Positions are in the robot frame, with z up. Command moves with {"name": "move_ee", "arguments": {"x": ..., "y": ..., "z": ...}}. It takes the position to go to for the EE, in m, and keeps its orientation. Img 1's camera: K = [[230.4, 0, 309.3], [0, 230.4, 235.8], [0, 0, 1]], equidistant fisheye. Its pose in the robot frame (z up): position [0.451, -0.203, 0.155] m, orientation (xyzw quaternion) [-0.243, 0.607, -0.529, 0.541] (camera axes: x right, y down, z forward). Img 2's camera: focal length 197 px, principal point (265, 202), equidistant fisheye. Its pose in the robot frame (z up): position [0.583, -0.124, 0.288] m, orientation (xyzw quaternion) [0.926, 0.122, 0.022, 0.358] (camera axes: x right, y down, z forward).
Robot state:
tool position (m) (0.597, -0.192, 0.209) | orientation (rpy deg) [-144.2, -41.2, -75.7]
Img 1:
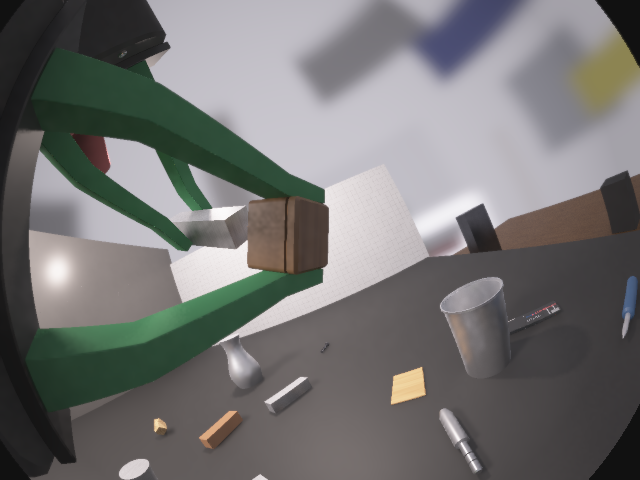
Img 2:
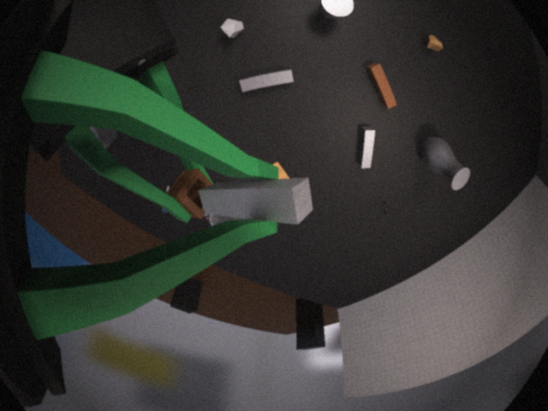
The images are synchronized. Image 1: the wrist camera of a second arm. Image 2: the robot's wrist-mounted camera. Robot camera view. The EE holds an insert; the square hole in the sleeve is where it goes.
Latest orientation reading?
[-144.2, -41.2, -75.7]
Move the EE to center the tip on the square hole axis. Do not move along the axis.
{"name": "move_ee", "arguments": {"x": 0.598, "y": -0.191, "z": 0.206}}
